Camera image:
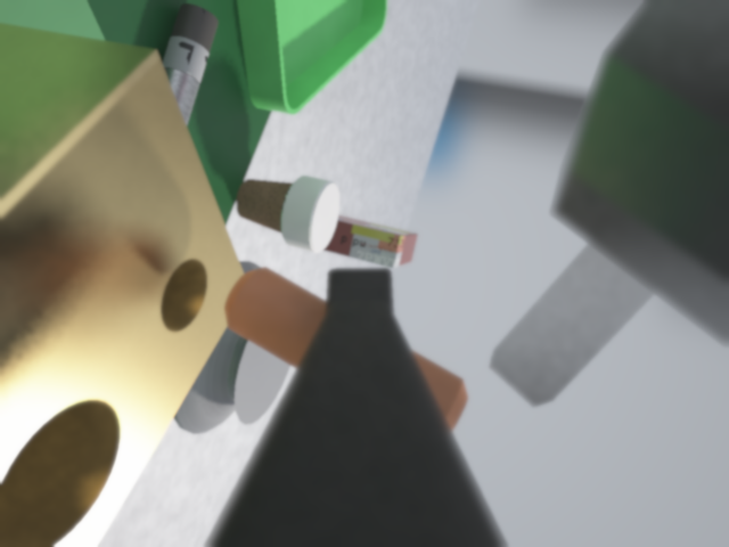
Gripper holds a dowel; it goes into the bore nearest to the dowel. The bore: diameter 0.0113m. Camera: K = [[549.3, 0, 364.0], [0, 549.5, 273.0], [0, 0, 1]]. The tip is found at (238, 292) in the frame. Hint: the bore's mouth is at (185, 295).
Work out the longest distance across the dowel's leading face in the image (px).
47 px
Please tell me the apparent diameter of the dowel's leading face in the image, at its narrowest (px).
15 px
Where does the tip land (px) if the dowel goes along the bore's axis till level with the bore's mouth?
(198, 280)
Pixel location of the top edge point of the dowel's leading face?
(250, 271)
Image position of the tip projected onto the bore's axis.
(227, 308)
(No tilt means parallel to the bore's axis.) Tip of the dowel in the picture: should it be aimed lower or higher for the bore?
lower
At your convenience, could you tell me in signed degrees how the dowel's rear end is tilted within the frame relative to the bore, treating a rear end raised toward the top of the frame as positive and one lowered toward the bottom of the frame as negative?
-13°
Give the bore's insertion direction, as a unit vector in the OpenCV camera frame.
[-0.94, -0.25, 0.25]
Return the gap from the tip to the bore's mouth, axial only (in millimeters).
7 mm
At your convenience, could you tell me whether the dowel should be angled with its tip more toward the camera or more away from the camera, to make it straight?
Away
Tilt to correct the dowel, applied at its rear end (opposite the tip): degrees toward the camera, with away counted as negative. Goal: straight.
7°
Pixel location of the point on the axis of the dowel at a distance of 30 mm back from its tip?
(415, 394)
